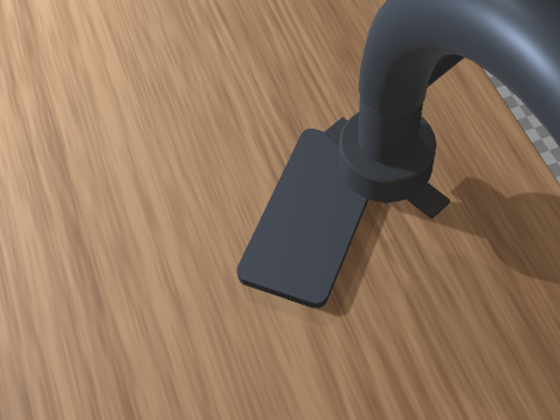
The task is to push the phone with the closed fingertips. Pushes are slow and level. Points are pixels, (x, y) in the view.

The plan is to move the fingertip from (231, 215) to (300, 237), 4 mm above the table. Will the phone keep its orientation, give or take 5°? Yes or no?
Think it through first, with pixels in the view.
In the view, it goes mostly right.
The center of mass is at (313, 213).
The push's line passes below the center of mass.
Pushing right, below the center of mass, turns it counterclockwise.
Answer: No
